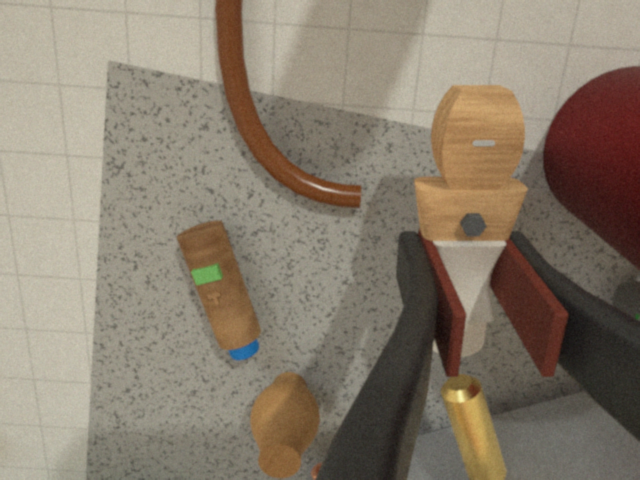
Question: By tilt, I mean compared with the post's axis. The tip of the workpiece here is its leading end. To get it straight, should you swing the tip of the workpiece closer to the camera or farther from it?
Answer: closer
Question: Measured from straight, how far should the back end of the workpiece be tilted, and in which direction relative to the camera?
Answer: 4°, away from the camera
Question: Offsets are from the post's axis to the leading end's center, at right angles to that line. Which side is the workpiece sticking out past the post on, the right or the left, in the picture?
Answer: right
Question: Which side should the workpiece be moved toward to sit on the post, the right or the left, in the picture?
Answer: left
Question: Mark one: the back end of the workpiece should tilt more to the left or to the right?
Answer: left
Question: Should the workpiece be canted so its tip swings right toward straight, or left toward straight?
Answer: Right
